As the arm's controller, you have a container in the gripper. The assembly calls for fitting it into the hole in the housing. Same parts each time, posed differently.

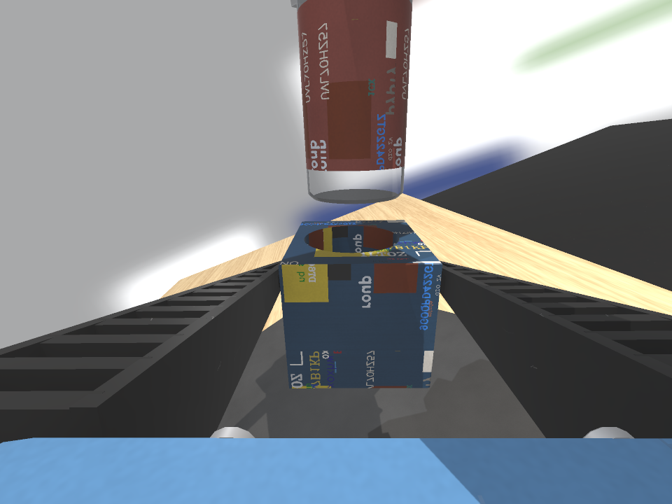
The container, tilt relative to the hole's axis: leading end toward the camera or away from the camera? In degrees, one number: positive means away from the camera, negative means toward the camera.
+1.2
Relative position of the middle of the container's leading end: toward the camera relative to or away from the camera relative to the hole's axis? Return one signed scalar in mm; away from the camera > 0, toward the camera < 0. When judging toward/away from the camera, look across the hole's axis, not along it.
+2.1
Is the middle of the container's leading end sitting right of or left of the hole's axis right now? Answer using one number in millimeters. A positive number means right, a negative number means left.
+1.9
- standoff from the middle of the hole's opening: 20.5 mm

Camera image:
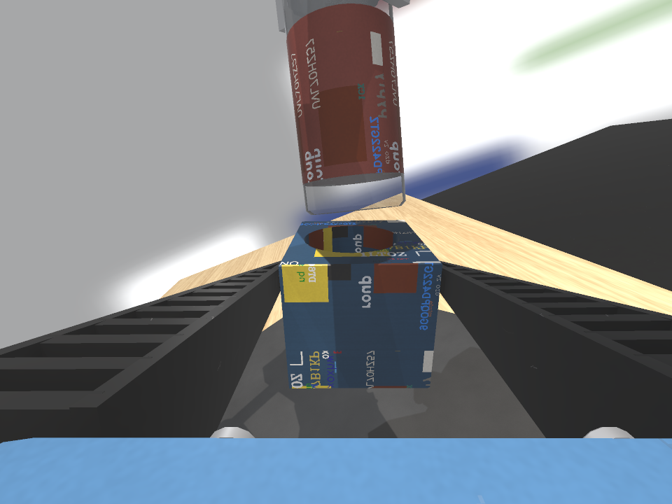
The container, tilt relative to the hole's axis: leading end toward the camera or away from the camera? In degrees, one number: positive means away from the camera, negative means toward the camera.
-10.7
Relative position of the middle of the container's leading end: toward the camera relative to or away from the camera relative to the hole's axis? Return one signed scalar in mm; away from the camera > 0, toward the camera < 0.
-7.5
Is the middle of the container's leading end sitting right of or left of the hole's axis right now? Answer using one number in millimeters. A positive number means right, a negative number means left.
+2.1
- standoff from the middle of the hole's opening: 15.1 mm

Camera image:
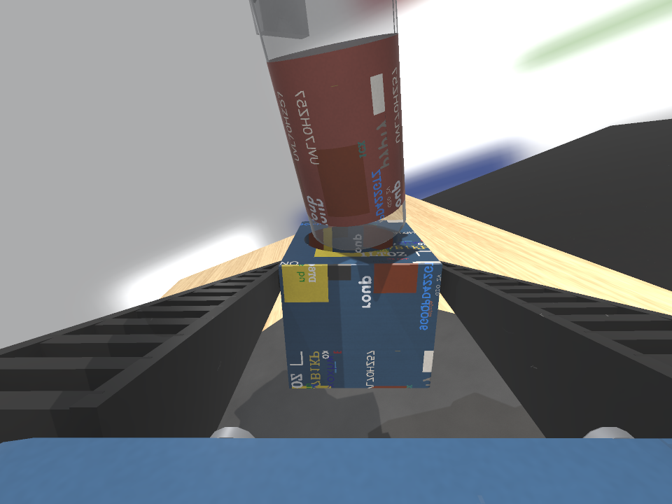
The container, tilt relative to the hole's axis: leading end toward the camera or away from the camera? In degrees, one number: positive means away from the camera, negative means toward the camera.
+18.1
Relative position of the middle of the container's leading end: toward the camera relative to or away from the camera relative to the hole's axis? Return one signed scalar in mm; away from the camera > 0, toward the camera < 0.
-1.9
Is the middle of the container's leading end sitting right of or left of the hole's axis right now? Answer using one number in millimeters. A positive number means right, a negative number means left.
+3.5
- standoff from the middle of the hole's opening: 7.1 mm

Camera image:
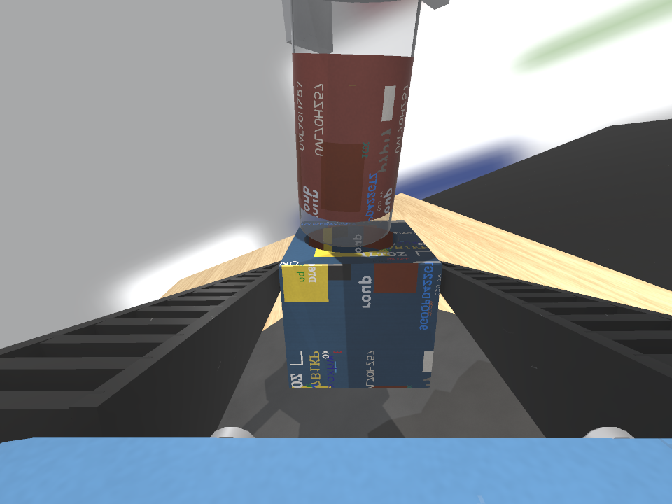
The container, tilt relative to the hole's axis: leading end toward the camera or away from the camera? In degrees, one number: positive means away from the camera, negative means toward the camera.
+13.3
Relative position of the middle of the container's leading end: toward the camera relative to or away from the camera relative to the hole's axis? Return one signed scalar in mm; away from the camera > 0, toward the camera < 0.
+3.6
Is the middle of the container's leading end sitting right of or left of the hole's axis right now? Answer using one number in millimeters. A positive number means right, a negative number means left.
-3.2
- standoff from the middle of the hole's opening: 5.1 mm

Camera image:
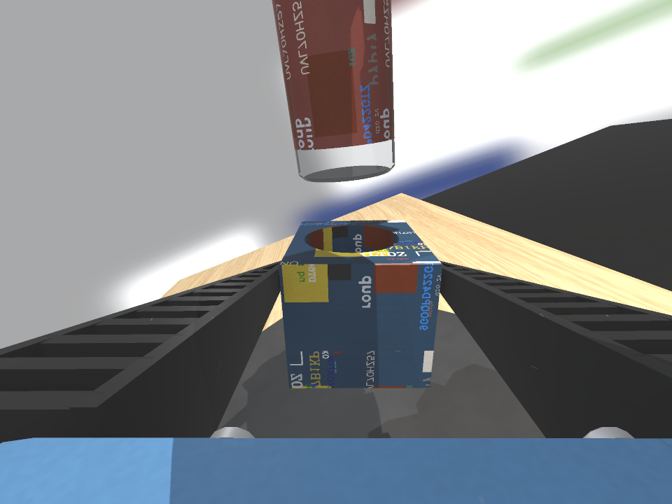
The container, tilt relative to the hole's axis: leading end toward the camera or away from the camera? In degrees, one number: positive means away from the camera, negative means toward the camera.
+4.7
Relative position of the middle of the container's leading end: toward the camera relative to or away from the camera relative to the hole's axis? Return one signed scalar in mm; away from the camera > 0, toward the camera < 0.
+2.8
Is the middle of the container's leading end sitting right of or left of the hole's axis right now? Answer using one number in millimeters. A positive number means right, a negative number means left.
-2.0
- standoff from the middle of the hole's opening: 31.1 mm
